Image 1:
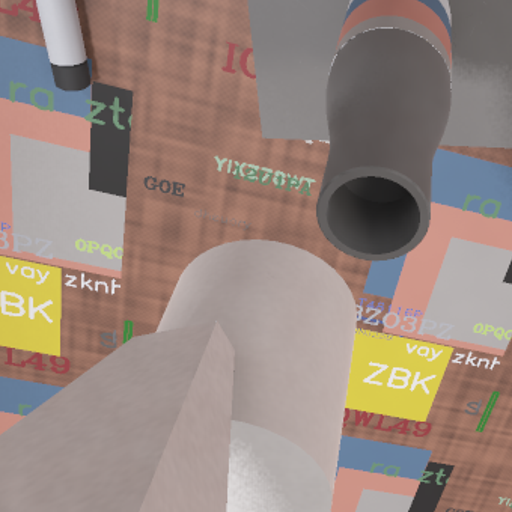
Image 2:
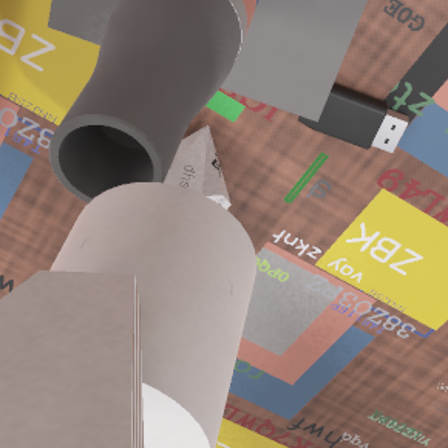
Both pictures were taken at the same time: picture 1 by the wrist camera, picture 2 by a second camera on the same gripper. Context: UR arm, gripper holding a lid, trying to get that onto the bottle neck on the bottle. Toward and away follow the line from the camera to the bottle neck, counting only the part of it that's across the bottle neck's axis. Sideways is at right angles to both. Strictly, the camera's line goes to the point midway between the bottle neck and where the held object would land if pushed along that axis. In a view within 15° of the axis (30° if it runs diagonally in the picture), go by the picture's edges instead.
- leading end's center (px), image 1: (267, 310)
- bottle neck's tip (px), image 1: (373, 216)
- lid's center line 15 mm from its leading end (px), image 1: (240, 408)
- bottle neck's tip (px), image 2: (106, 165)
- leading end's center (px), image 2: (166, 254)
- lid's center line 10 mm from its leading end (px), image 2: (142, 319)
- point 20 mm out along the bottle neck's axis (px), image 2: (49, 271)
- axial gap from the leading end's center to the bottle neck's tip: 15.4 mm
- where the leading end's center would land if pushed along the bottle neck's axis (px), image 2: (196, 174)
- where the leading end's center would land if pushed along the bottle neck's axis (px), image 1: (289, 233)
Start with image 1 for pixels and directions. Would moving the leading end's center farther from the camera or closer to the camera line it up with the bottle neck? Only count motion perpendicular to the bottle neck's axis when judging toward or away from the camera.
closer
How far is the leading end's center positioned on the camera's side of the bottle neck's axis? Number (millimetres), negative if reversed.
-5.3
